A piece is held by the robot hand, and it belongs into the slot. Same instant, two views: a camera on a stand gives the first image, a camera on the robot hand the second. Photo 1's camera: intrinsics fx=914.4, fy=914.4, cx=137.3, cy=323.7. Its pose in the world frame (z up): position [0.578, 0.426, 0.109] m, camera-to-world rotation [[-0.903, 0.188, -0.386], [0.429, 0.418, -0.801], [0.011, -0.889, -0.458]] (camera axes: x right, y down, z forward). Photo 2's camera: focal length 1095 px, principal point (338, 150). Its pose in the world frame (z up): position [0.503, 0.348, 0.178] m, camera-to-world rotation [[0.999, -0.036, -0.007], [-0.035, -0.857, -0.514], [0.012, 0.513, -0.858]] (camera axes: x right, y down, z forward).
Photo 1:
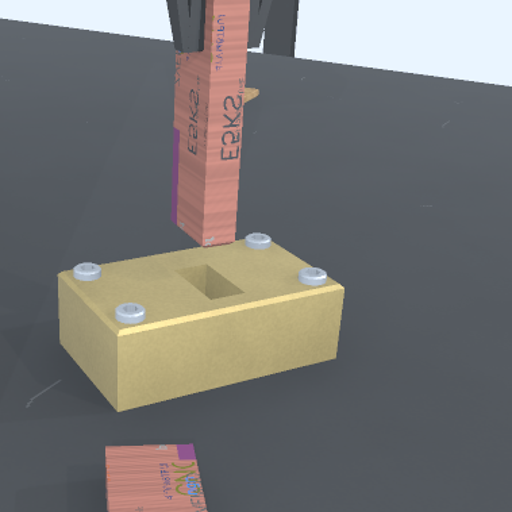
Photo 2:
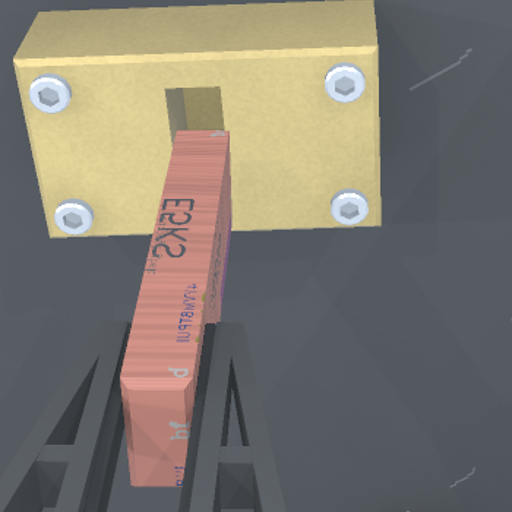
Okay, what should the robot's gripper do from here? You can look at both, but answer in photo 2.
Roll the piece 3.4° counterclockwise, as seen from its back end. Move the piece 2 mm left and 1 mm farther from the camera. Then push it straight in.
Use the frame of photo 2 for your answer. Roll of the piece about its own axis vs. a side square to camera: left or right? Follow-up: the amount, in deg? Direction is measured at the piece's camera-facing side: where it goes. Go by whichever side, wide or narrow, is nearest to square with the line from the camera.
Left, 10.4°
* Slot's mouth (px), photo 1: (208, 281)
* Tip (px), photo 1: (201, 234)
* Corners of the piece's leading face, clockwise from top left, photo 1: (176, 224), (199, 221), (228, 244), (204, 248)
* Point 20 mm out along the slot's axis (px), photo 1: (212, 200)
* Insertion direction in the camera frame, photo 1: [-0.01, 0.89, 0.46]
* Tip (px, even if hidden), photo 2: (205, 174)
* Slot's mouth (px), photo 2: (198, 135)
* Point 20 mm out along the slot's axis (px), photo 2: (184, 202)
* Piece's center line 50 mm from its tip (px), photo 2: (166, 400)
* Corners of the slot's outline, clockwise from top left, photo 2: (164, 88), (220, 86), (229, 180), (176, 182)
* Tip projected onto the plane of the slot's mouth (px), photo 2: (212, 135)
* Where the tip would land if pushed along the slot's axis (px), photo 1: (199, 282)
